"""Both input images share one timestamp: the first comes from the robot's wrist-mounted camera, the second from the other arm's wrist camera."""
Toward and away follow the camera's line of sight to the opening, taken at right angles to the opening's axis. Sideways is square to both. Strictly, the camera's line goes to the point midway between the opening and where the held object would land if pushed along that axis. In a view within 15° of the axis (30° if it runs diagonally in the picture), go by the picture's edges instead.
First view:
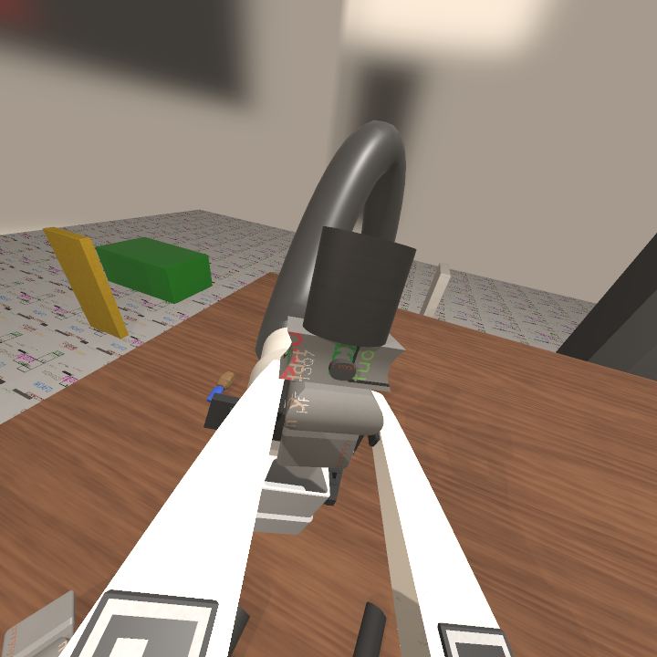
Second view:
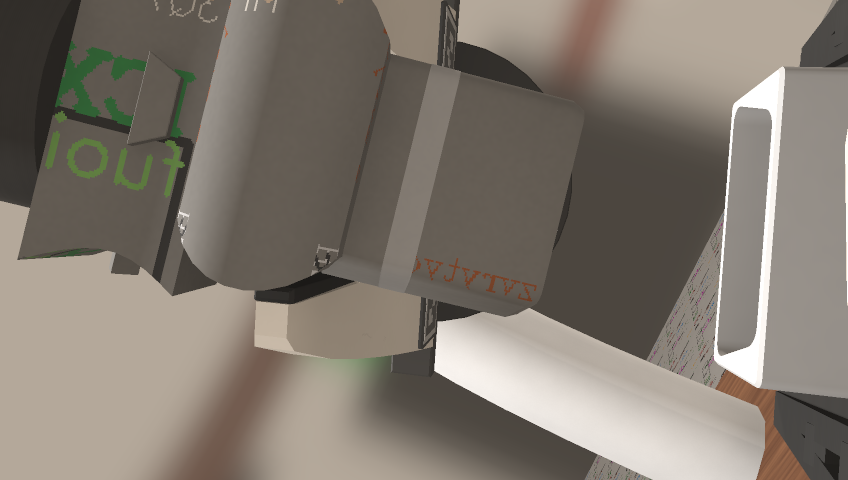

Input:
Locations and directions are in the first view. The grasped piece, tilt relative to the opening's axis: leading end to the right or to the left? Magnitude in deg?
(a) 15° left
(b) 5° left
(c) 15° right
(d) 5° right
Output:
c
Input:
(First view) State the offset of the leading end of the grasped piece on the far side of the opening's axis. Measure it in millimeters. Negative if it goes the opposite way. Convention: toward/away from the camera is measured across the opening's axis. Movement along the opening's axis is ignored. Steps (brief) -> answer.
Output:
The first view: leading end at (312, 455), opening at (297, 475)
The second view: leading end at (550, 208), opening at (743, 229)
Let g be the gap along the axis, d the offset away from the first view's camera, and s the offset to the right in the first view
s ≈ 0.3 mm
In the first view it looks 9.5 mm out along the axis: 0.52 g + 0.86 d = 9.5
In the second view it looks 22.1 mm out along the axis: 0.95 g - 0.26 d + 0.15 s = 22.1
Solving: g = 22.5 mm, d = -2.6 mm
=> -2.6
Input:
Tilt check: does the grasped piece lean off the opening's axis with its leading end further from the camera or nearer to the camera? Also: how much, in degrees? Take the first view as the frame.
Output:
6° nearer
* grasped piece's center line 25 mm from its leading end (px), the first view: (324, 408)
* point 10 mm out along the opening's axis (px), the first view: (304, 464)
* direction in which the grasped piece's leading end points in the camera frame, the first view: [-0.22, 0.92, 0.32]
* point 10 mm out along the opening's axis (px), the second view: (654, 223)
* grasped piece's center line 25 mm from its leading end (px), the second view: (363, 161)
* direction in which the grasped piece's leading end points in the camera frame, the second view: [0.97, 0.24, 0.04]
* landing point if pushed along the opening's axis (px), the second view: (737, 220)
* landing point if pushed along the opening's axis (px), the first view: (295, 479)
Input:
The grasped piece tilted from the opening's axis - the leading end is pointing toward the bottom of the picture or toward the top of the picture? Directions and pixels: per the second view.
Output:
down
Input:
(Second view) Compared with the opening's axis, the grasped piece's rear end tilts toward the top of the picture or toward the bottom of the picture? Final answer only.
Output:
up
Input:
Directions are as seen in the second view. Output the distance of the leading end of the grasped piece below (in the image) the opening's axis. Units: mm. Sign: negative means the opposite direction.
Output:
-1.0
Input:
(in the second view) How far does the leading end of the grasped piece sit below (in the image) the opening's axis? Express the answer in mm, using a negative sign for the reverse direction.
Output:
-1.0
